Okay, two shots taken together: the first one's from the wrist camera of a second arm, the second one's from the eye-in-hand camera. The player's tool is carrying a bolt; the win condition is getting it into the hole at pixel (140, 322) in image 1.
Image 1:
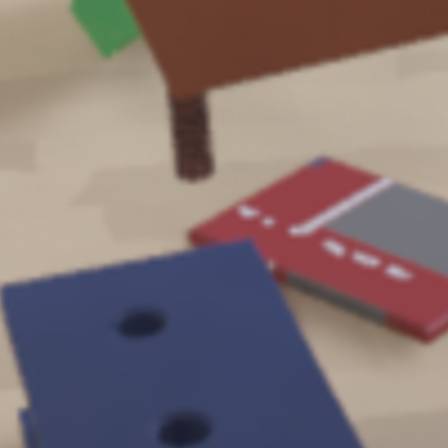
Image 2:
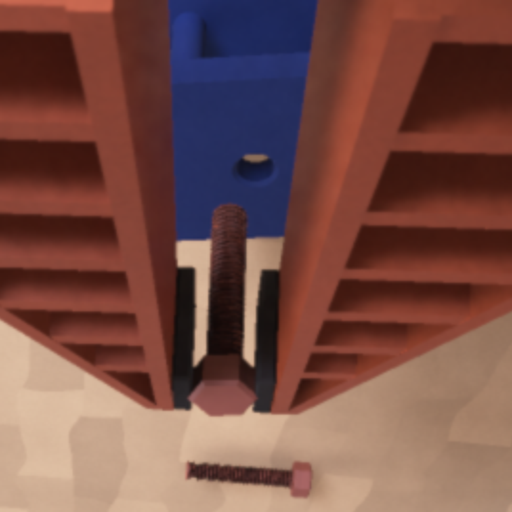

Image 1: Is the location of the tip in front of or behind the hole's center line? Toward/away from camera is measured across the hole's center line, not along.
behind
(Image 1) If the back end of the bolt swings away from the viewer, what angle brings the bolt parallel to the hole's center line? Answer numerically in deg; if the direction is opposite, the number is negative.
0.0
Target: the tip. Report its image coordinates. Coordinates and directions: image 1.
[194, 173]
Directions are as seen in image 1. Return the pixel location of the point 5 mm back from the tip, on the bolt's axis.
[191, 135]
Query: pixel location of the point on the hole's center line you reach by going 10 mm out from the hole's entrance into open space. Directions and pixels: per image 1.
[131, 249]
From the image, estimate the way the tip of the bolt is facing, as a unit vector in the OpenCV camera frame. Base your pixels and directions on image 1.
[0.07, 0.85, 0.52]
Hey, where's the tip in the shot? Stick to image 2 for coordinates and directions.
[229, 215]
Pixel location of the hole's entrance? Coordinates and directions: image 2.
[255, 170]
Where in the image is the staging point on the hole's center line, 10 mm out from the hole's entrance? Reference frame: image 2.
[254, 220]
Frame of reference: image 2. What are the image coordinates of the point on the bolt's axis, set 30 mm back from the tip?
[223, 393]
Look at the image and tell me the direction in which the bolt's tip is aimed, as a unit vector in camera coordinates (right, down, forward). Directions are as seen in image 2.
[0.06, -0.86, 0.50]
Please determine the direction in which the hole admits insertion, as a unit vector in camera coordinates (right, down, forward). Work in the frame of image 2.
[0.06, -0.86, 0.50]
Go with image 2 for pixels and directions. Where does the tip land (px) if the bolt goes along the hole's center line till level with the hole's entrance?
[233, 128]
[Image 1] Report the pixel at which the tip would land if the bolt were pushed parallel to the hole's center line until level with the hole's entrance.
[206, 297]
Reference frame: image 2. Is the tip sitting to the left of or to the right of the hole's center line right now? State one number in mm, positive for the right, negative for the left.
-3
